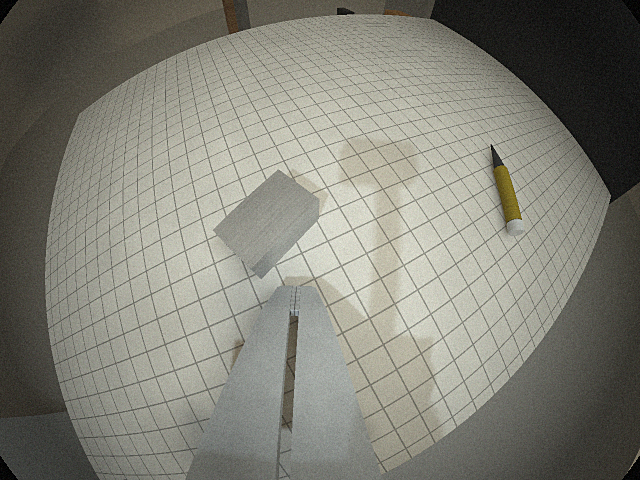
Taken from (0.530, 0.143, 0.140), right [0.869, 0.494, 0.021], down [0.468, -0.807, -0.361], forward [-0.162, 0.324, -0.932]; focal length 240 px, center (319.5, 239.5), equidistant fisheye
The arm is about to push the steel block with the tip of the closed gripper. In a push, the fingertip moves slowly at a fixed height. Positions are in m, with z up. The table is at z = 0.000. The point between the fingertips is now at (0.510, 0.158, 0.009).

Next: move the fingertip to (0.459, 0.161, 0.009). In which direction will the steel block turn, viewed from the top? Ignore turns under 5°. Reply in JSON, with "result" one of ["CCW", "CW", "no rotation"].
{"result": "CW"}

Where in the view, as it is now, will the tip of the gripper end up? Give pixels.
(227, 239)

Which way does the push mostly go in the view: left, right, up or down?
left

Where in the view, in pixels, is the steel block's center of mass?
(268, 223)
